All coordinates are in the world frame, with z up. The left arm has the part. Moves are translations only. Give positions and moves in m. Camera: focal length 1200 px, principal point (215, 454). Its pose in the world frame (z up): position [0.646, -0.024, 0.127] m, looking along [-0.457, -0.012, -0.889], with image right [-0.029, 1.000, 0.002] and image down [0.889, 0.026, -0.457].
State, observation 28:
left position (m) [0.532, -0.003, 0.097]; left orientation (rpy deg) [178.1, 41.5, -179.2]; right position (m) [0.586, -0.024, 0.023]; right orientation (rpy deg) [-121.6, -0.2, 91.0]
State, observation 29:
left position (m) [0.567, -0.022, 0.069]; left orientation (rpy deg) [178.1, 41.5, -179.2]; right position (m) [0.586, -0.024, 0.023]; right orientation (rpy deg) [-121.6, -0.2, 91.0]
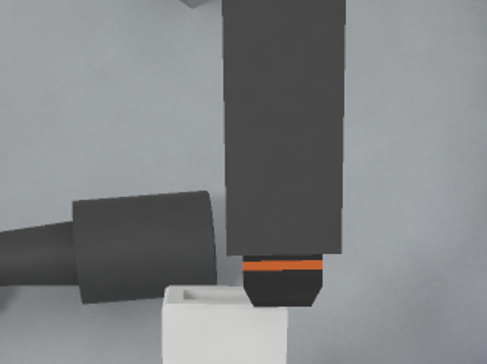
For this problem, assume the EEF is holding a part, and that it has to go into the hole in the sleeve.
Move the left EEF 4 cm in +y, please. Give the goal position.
[0.567, 0.018, 0.069]

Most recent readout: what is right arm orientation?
[-121.6, -0.2, 91.0]

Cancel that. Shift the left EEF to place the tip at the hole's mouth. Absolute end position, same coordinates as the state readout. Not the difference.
[0.563, -0.027, 0.064]
